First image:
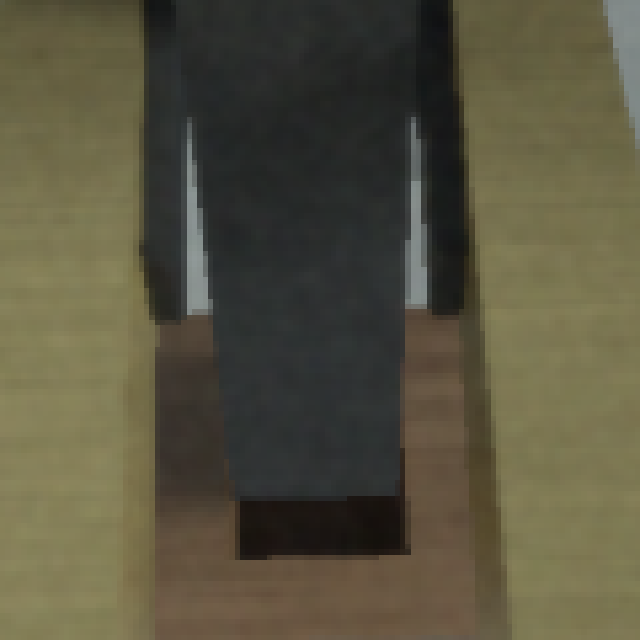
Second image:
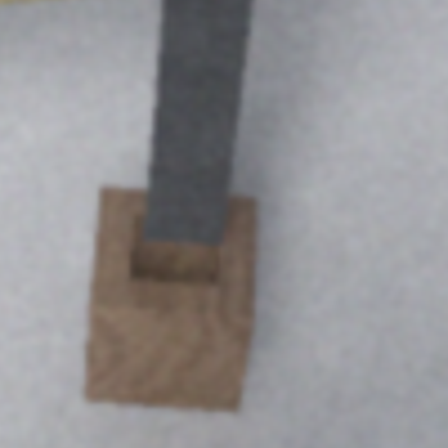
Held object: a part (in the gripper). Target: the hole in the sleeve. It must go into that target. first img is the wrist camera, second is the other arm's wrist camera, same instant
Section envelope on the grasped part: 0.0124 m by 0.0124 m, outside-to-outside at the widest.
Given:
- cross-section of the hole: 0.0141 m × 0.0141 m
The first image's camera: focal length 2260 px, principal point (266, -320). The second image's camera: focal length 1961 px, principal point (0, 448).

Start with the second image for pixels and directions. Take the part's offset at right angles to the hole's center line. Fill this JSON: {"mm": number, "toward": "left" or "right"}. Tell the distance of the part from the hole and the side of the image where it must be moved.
{"mm": 0.8, "toward": "left"}

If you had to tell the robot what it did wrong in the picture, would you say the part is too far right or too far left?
I'd say it's too far right.
